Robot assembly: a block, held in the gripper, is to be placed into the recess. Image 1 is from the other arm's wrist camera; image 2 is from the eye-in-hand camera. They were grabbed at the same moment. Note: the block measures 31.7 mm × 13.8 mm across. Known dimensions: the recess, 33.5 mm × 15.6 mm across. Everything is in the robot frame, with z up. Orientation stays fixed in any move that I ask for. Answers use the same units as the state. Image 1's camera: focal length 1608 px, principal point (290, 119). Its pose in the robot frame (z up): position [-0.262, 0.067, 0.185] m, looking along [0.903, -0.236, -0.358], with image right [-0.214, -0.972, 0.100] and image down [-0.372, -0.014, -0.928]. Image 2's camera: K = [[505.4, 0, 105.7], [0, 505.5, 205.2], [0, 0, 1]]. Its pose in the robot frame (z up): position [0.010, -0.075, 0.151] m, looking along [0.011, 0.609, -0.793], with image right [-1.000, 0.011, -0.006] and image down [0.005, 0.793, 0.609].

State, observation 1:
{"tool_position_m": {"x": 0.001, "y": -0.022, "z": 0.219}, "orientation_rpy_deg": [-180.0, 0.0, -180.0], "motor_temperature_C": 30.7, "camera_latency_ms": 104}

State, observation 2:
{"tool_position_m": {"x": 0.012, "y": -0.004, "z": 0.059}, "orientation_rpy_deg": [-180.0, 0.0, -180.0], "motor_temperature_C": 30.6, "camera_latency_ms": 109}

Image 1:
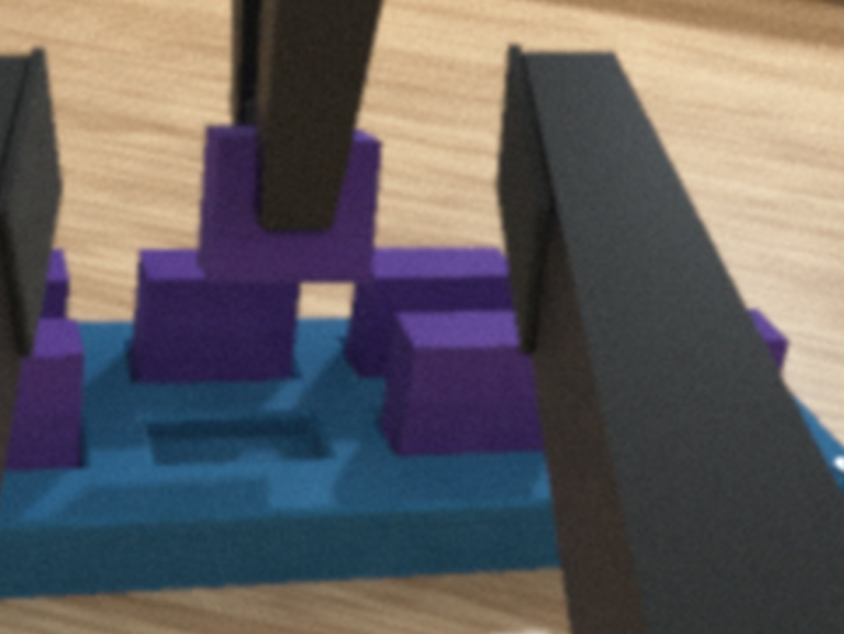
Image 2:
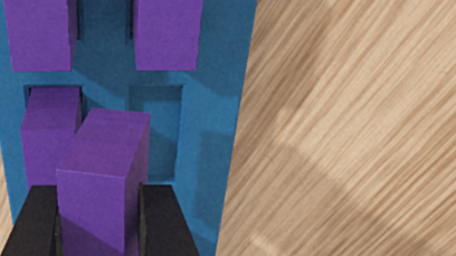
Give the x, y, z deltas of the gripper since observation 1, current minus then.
{"x": 0.011, "y": 0.018, "z": -0.160}
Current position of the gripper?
{"x": 0.012, "y": -0.004, "z": 0.059}
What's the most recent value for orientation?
[-180.0, 0.0, -180.0]
